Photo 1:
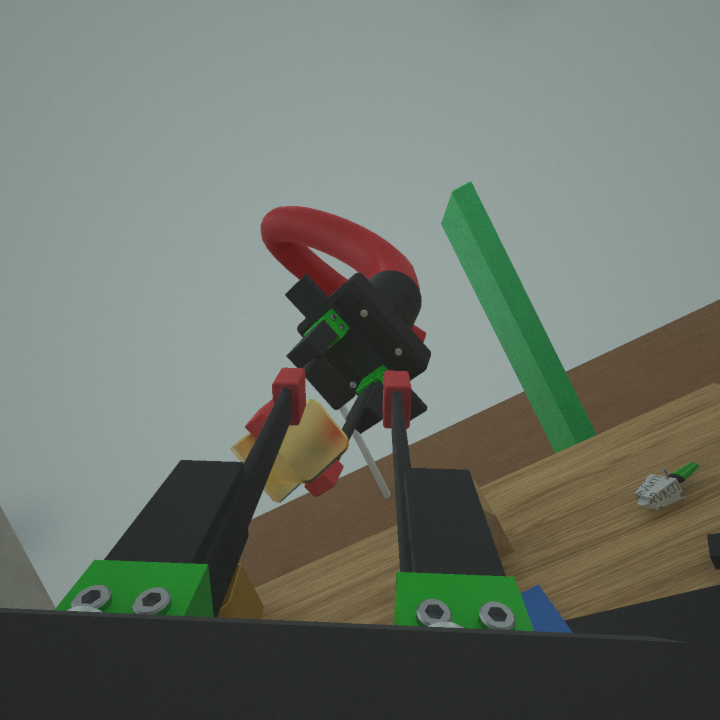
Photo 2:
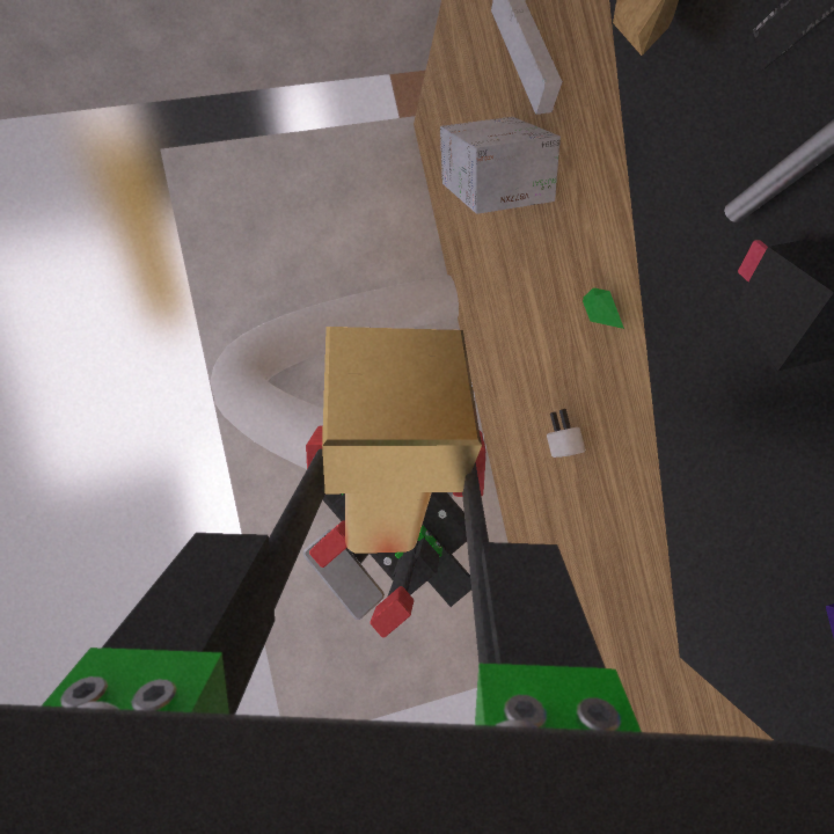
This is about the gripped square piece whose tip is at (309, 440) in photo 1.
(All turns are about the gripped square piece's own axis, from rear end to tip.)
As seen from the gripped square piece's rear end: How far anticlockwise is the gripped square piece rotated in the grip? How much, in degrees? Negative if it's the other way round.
+6
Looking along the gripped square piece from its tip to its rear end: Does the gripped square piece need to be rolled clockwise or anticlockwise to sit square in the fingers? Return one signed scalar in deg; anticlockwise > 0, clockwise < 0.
+6
